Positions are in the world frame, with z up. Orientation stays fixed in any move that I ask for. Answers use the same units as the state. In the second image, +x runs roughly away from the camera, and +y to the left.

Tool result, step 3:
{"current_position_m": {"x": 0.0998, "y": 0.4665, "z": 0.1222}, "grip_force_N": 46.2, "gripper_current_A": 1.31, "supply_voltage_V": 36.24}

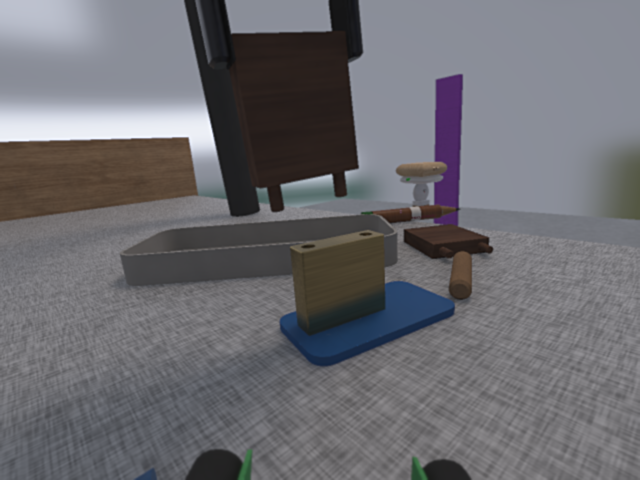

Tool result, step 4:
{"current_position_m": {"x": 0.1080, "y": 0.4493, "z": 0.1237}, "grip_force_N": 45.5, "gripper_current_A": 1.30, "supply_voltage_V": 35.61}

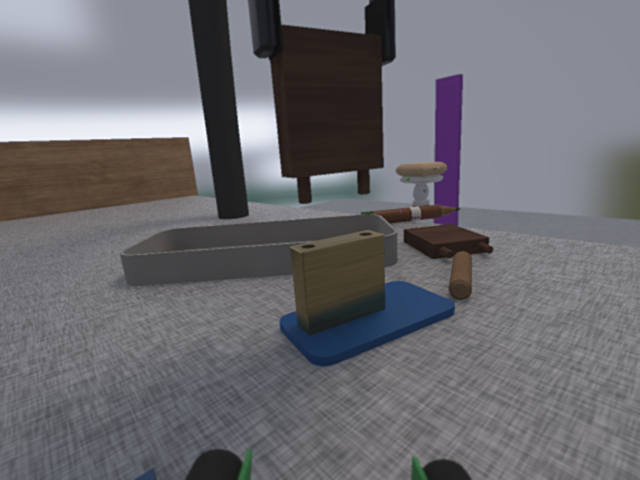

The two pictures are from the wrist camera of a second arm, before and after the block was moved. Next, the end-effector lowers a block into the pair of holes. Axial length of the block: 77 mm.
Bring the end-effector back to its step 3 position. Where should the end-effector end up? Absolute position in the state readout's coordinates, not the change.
{"x": 0.0998, "y": 0.4665, "z": 0.1222}
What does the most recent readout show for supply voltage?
35.61 V
